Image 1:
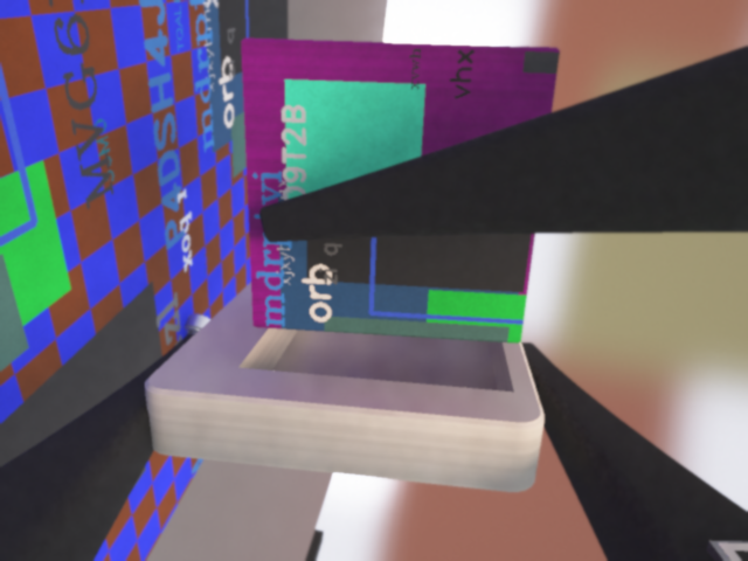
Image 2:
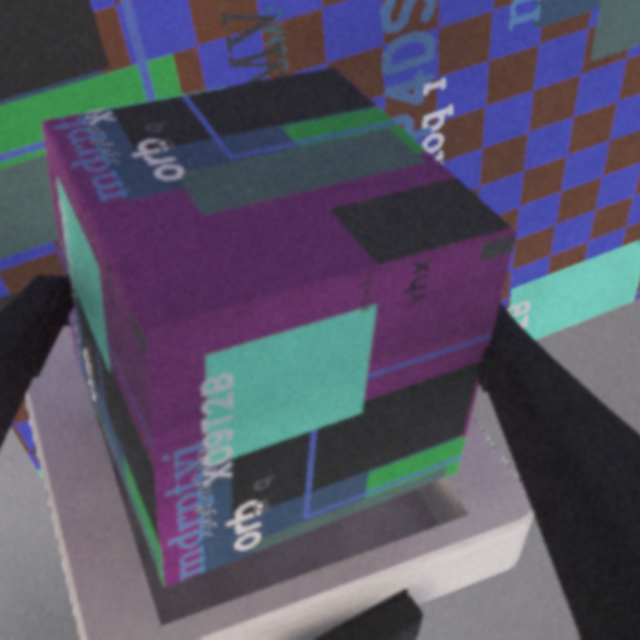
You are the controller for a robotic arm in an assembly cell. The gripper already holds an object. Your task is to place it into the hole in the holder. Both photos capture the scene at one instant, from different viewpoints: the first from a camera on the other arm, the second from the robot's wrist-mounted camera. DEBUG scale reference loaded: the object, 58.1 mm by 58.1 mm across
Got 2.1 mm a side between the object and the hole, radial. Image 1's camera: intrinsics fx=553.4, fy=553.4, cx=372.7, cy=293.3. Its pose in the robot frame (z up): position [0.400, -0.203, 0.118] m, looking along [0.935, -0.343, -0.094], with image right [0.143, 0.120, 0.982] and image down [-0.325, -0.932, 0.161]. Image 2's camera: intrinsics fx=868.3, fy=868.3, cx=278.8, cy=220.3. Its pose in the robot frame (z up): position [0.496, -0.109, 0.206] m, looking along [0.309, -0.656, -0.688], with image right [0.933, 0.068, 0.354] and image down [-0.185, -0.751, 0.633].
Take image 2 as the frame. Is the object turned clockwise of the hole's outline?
No.
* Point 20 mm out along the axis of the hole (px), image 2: [265, 374]
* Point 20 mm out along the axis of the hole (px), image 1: [389, 256]

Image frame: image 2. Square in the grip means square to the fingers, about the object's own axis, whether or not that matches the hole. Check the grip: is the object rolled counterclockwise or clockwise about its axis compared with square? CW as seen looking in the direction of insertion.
Counterclockwise
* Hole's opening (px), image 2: [263, 440]
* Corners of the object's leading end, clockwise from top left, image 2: [78, 358], [316, 290], [452, 473], [166, 585]
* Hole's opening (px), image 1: [386, 326]
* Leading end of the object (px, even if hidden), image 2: [254, 412]

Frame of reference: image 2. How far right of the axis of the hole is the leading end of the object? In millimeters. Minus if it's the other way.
-2

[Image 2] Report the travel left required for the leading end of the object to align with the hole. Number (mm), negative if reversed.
-2
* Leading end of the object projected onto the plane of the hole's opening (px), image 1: [389, 330]
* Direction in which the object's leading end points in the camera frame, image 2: [-0.04, 0.80, 0.59]
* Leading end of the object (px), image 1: [390, 292]
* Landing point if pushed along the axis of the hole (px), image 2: [253, 447]
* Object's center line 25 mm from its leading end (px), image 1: [395, 198]

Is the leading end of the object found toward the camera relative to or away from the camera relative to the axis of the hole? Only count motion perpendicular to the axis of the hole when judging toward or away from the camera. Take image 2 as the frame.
Toward

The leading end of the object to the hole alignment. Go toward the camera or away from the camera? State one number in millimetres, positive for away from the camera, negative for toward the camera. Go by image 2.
+2
